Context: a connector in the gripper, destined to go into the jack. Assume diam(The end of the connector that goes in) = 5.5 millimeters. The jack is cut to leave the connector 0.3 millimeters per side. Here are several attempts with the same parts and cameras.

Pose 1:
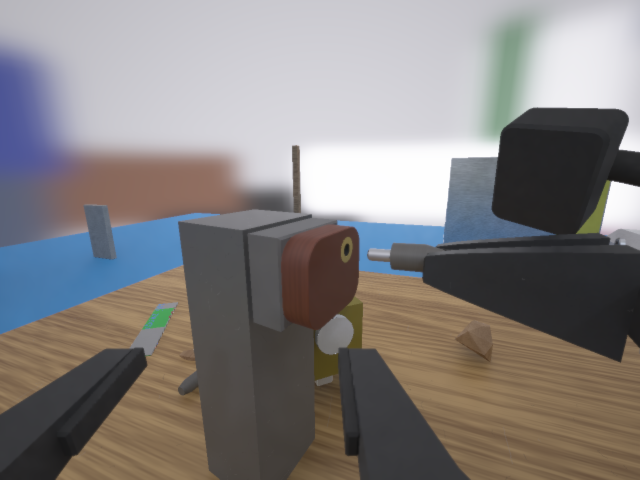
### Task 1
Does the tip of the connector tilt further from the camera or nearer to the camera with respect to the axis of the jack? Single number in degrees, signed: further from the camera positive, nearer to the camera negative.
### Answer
-4
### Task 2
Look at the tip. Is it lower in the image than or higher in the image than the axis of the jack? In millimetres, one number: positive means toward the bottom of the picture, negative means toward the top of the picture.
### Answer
+1
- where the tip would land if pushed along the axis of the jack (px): (347, 251)

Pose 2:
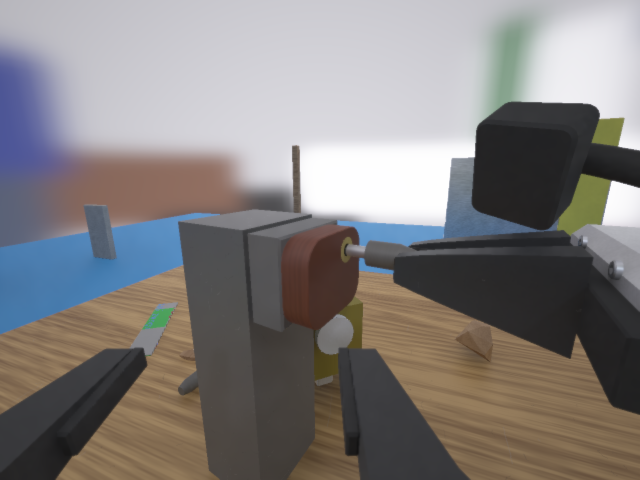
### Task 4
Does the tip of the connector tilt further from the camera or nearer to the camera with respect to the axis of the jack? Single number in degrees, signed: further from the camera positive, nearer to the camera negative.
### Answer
0
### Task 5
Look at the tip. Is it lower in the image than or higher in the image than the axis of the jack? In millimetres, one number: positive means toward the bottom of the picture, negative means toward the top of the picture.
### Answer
0
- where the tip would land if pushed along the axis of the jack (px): (346, 249)

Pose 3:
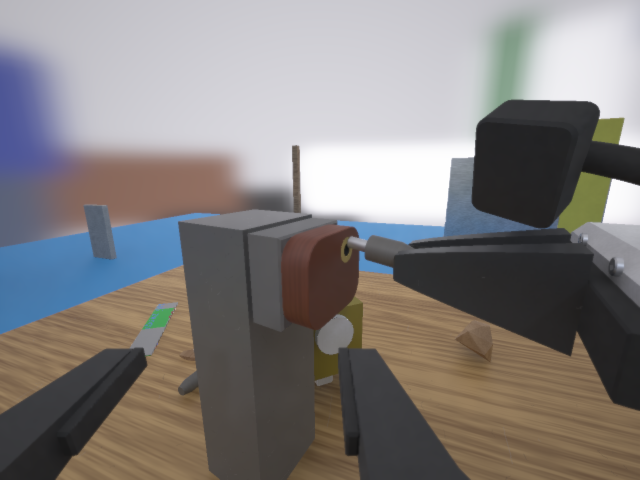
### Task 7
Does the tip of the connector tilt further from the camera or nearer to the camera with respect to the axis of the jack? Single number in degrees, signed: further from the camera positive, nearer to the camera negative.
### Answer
+2
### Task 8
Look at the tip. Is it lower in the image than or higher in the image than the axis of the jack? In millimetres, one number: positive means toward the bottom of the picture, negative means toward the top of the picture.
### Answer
-4
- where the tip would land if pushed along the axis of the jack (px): (348, 241)

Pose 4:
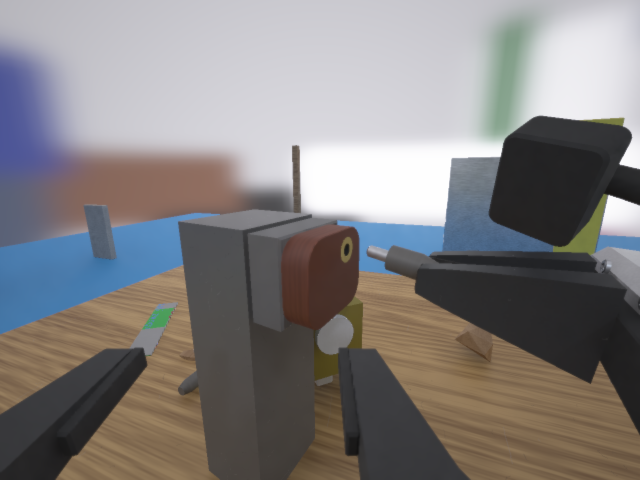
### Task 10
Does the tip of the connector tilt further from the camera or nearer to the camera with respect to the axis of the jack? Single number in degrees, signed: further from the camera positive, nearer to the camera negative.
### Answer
+2
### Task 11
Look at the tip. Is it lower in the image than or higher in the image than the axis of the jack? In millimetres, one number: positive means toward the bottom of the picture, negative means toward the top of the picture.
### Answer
-1
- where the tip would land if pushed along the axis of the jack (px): (352, 248)

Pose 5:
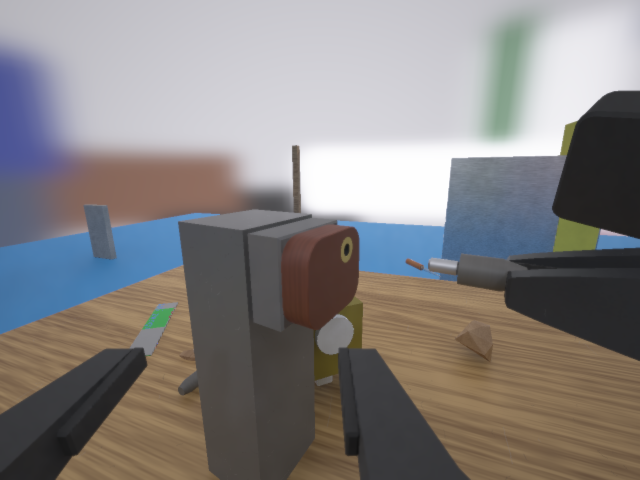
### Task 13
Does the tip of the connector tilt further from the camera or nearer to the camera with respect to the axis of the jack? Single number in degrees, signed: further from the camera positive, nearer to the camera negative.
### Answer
0
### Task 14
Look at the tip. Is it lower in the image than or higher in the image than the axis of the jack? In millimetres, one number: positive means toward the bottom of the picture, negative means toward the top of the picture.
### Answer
+1
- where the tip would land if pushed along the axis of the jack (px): (345, 251)

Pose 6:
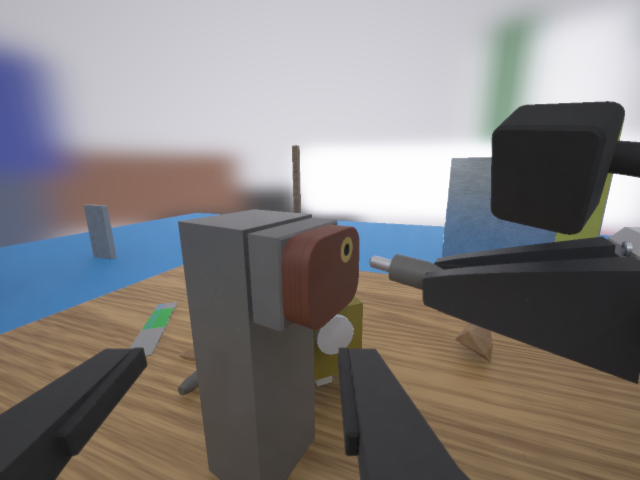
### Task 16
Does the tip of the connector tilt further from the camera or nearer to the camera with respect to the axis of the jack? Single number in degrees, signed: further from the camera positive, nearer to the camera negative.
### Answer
+5
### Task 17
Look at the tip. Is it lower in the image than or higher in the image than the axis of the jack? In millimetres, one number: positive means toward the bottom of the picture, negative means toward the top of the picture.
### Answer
+3
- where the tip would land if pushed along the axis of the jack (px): (347, 257)

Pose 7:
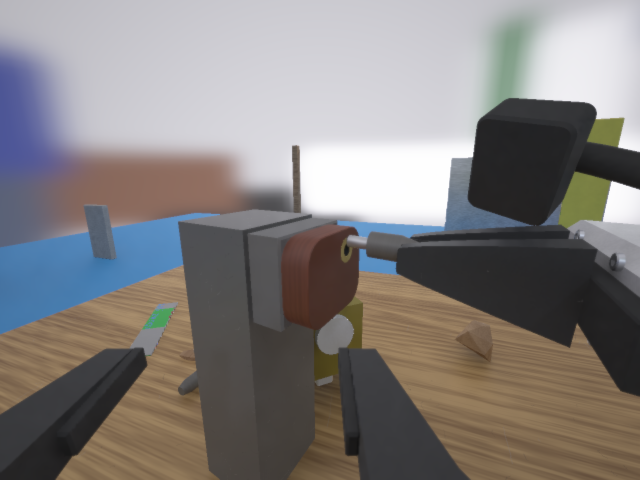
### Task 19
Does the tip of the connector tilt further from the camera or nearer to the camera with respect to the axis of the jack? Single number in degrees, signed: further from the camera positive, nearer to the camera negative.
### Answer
-3
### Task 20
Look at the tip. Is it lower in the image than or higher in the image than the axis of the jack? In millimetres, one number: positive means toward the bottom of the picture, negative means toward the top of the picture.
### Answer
-4
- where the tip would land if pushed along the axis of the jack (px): (347, 240)

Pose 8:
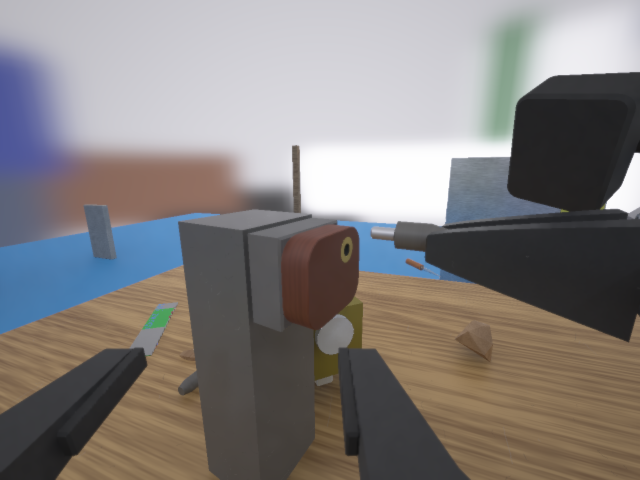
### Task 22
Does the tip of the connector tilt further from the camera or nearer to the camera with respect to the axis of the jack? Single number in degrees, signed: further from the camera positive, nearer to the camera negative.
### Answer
-6
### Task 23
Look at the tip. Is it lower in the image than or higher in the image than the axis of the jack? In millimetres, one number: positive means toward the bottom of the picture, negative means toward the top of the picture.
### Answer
-9
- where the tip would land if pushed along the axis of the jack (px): (347, 229)
